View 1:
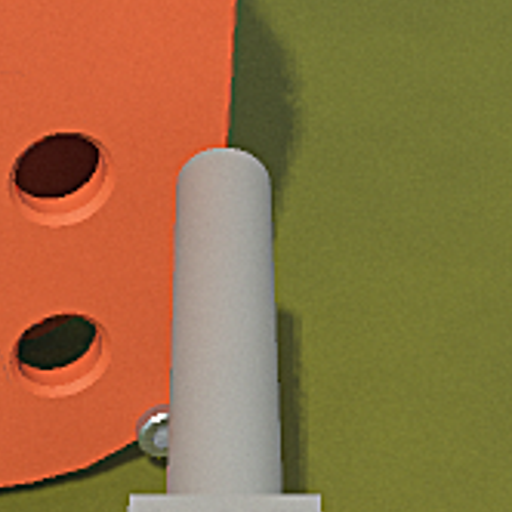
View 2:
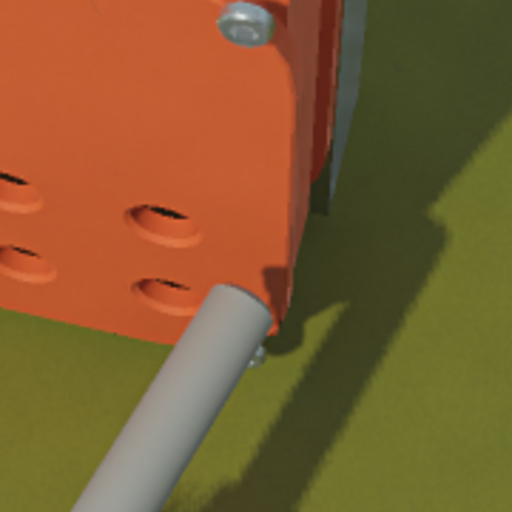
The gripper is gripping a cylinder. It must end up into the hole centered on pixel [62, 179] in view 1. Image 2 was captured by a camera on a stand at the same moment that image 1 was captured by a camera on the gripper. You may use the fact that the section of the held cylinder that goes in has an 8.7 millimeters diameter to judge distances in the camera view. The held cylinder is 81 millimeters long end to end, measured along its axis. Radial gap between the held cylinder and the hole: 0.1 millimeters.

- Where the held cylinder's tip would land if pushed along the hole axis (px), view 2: (263, 235)
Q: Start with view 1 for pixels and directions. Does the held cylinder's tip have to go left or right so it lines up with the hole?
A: Left
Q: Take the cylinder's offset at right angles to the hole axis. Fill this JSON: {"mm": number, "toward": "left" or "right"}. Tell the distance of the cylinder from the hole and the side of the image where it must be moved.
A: {"mm": 14, "toward": "left"}
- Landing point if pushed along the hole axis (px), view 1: (197, 132)
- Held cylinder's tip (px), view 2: (246, 300)
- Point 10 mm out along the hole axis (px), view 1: (86, 236)
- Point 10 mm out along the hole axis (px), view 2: (141, 296)
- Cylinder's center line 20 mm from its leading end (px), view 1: (223, 311)
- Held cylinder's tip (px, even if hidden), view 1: (223, 181)
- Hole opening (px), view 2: (162, 226)
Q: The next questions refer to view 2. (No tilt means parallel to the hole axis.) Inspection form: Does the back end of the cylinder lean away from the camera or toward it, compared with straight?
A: The back end leans 3° away from the camera.
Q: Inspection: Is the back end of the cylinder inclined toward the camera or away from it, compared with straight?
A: The back end is inclined 3° away from the camera.
